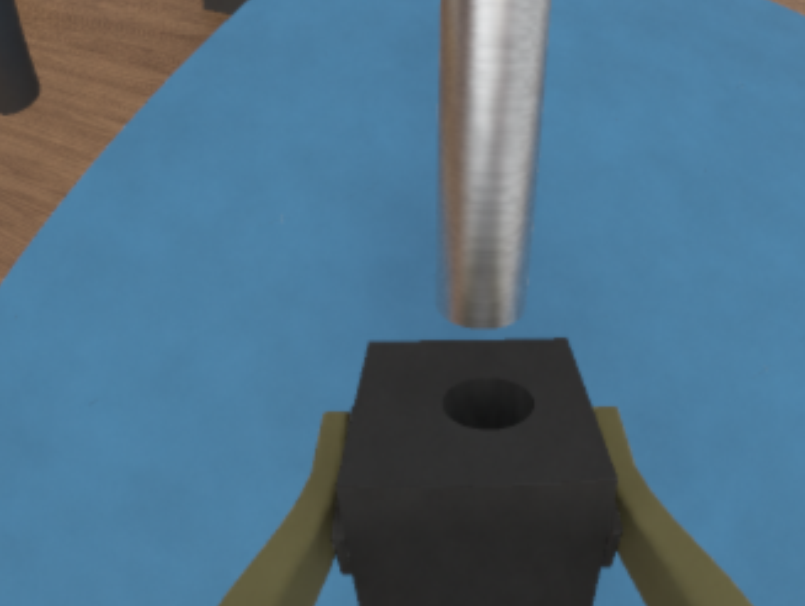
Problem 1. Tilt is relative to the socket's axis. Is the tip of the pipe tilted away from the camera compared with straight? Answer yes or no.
yes

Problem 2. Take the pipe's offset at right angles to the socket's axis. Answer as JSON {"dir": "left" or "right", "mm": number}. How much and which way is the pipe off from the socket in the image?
{"dir": "left", "mm": 2}

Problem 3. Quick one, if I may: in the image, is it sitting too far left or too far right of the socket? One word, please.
left

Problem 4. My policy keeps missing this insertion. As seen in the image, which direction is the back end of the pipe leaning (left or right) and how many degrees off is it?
Right, 2 degrees

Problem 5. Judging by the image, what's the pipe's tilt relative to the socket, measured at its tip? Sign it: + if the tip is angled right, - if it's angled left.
-2°

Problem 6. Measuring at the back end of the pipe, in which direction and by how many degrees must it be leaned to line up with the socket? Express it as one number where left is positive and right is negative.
+2°

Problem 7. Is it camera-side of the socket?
No.
